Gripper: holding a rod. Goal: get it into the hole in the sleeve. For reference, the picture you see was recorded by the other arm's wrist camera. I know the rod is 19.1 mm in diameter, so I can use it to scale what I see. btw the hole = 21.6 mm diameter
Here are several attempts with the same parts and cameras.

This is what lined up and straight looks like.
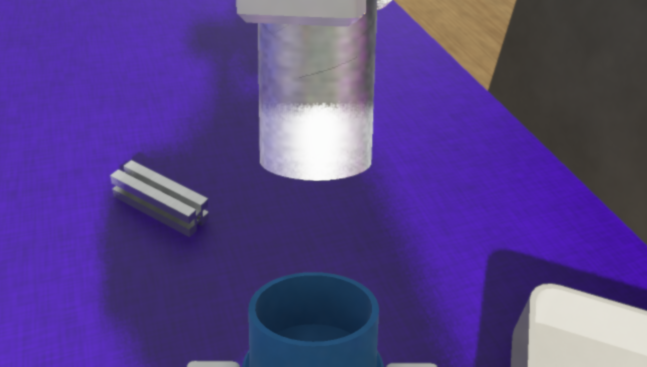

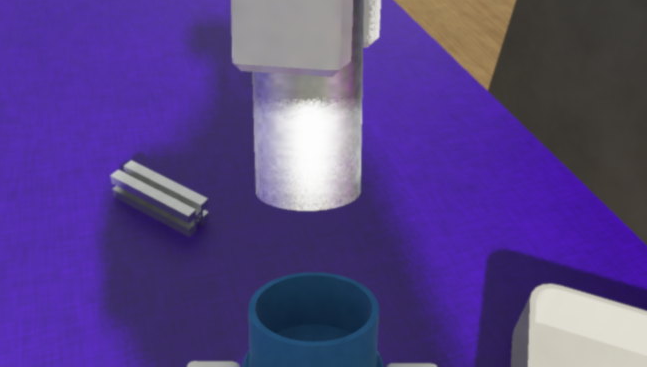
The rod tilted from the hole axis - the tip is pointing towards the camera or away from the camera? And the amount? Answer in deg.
1.0° towards
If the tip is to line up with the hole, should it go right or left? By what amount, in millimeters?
1.2 mm right
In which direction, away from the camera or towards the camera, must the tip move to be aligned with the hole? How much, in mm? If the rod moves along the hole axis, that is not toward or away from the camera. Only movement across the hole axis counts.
4.8 mm towards
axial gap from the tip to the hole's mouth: 21.0 mm

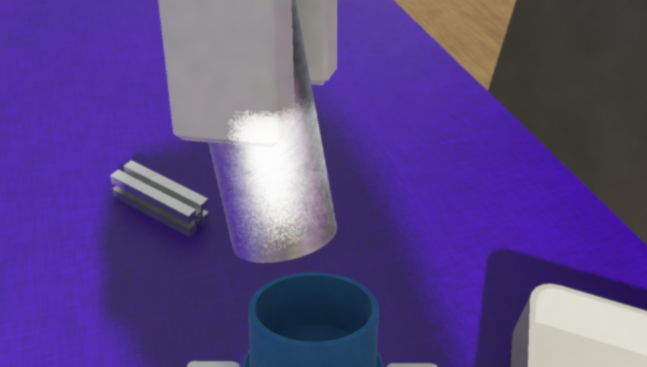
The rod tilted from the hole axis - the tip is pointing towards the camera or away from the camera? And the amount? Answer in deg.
1.1° towards
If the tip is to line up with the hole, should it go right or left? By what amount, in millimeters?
5.3 mm right
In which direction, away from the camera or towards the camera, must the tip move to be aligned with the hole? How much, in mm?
1.8 mm towards
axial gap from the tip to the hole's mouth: 13.2 mm

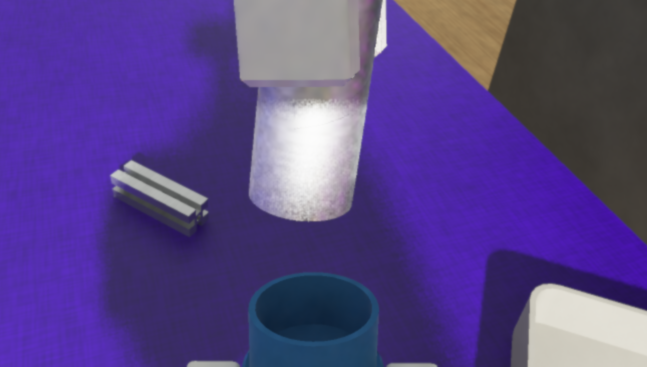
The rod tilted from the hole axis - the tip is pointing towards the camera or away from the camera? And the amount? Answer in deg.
3.0° away
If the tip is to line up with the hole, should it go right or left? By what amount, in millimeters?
2.6 mm right
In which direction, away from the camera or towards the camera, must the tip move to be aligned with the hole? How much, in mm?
5.4 mm towards
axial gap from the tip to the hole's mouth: 19.5 mm

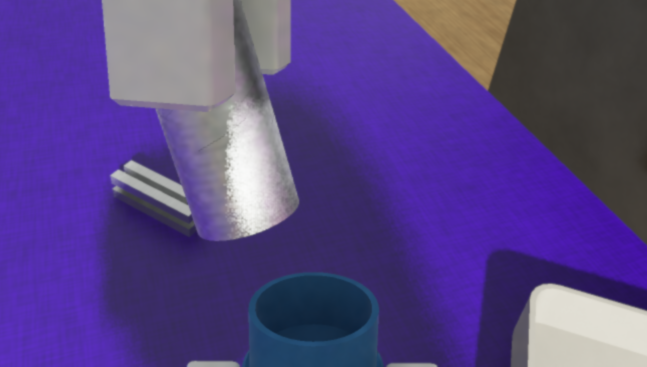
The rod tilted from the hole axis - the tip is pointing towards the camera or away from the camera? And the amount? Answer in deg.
2.6° towards
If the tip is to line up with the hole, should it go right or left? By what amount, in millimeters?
11.9 mm right
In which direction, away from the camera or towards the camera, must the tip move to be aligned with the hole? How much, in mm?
4.2 mm towards
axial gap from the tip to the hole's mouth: 16.5 mm

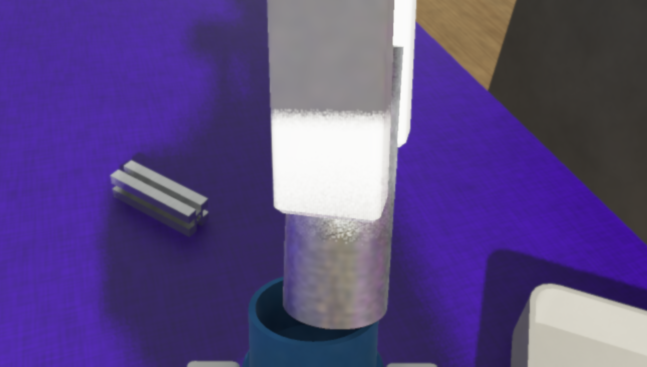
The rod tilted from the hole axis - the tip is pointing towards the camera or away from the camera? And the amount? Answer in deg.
5.9° towards
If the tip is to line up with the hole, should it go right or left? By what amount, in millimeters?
3.9 mm left
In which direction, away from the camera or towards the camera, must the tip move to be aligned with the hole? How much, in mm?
0.8 mm away
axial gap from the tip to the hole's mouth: 1.2 mm

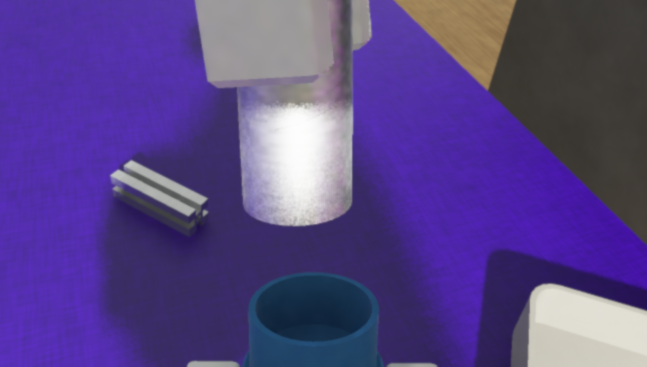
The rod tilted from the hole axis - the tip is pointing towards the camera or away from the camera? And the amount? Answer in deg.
1.5° away
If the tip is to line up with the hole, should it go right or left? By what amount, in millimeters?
3.1 mm right
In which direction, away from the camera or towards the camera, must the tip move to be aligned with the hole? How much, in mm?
0.8 mm towards
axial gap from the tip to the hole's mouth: 20.5 mm

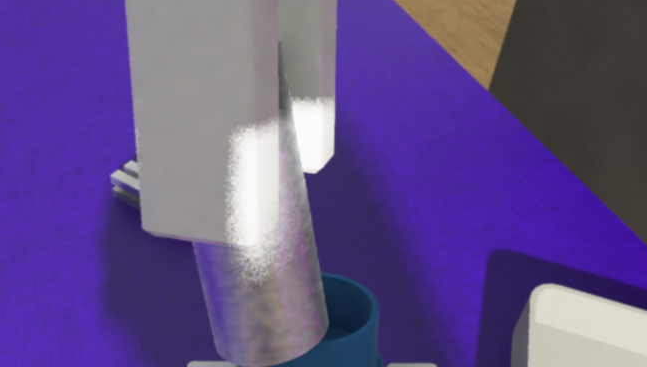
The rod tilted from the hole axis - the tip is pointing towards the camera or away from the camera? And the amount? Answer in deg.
2.4° towards
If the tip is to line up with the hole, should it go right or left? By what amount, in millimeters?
7.3 mm right
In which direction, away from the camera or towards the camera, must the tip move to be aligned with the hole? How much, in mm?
9.9 mm away
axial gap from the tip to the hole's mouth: 1.8 mm
